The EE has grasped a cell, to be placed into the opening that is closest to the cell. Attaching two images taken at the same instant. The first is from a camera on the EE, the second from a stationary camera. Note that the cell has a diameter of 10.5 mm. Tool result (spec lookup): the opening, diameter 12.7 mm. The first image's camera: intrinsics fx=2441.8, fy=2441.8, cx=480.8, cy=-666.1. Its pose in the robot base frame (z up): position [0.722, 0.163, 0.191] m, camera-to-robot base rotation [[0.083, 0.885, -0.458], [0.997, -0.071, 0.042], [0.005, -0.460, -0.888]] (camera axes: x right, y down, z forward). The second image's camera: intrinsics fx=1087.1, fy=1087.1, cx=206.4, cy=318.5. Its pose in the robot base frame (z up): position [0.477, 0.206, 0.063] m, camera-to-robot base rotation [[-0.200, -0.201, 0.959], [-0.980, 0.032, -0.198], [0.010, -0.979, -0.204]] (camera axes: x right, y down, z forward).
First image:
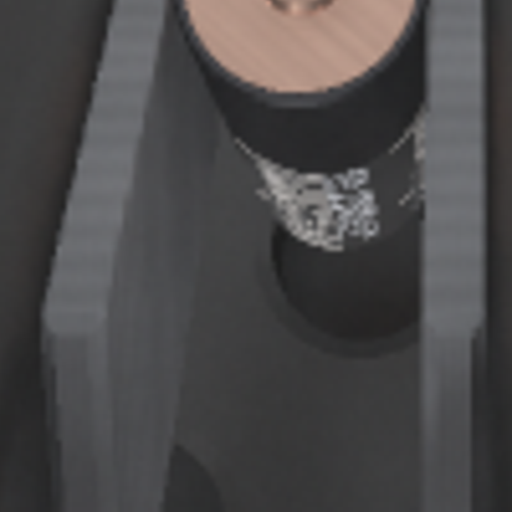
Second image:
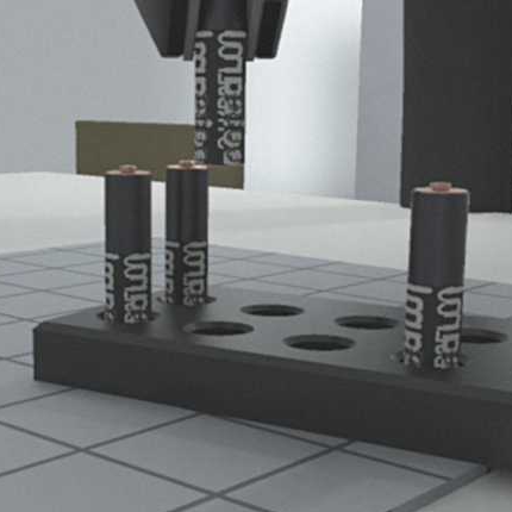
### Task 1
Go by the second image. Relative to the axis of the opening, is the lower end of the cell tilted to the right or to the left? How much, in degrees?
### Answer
right, 0.3 degrees
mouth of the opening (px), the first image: (362,239)
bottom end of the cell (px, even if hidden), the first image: (344,150)
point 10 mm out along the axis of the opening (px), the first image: (356,219)
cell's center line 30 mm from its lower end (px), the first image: (318,42)
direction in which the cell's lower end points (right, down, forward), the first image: [-0.01, 0.46, 0.89]
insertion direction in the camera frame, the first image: [0.00, 0.46, 0.89]
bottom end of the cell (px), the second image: (219,164)
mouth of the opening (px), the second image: (219,328)
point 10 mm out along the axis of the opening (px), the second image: (219,282)
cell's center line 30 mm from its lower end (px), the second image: (220,14)
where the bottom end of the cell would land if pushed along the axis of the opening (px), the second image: (217,328)
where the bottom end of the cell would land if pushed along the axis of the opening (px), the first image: (367,232)
